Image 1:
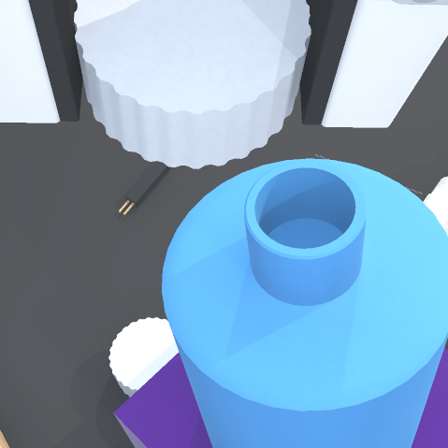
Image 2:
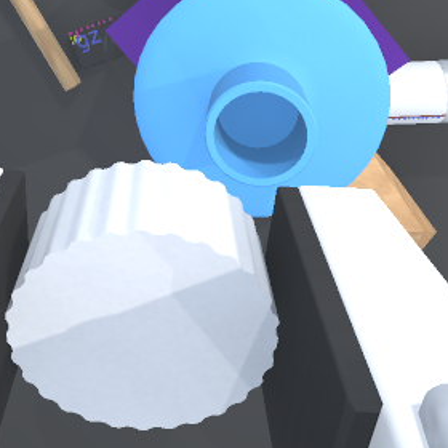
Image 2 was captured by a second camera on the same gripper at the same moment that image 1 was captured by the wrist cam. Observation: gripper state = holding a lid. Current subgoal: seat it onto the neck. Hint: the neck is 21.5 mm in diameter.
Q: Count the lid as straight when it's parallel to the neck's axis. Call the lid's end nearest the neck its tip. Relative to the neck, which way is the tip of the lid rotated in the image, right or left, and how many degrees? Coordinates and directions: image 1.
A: Left, 8 degrees

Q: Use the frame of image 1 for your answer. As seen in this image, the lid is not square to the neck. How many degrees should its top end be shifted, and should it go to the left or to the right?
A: 8 degrees, to the left

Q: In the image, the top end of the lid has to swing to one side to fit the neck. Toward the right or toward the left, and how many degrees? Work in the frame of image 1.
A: Toward the left, 8°

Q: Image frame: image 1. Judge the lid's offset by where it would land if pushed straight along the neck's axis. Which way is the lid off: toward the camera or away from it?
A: Toward the camera, 3.5 mm.

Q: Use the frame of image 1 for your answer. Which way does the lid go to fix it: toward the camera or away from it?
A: Away from the camera, 3.5 mm.

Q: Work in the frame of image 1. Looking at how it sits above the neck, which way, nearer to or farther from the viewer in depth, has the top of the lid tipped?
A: Toward the viewer

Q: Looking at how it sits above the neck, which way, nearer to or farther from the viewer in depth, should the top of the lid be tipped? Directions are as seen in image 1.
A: Away from the viewer

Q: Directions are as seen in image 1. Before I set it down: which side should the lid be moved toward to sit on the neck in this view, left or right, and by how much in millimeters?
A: Right, 15.1 millimeters

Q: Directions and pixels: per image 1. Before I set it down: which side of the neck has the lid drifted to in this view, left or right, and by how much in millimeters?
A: Left, 15.1 millimeters
